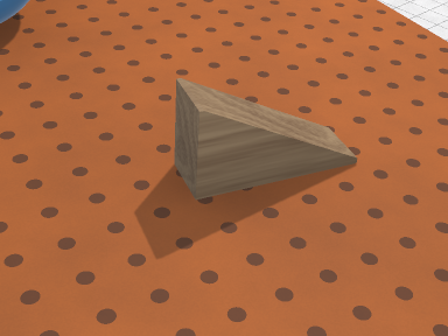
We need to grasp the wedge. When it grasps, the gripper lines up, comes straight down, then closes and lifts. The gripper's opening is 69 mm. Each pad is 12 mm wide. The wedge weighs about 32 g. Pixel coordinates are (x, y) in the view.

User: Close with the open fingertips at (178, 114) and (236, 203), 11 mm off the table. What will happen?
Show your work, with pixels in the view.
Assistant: Way in: clear.
The fingers overlap it by 33 mm from their tips.
Width at the pads: 26 mm
Once gripped, the pads press on it head-on.
Weight: about 32 g
Center of mass: (246, 141), 19 mm horizontally from the middle of where it's gripped
The pads can hold that.
Answer: It's held firmly, and lifts cleanly.
